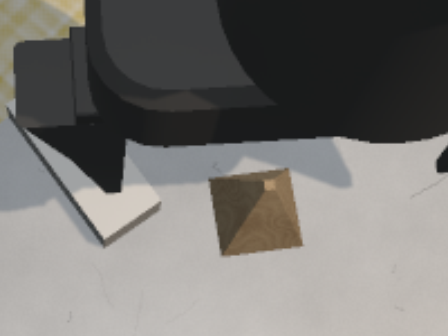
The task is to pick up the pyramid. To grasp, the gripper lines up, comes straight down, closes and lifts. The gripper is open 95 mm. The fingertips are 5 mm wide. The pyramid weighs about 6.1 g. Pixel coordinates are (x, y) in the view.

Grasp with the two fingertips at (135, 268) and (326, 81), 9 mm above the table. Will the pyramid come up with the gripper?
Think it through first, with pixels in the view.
Way in: clear.
The fingers overlap it by 5 mm from their tips.
They meet a corner or a slope.
That's too steep for friction to hold.
Answer: No
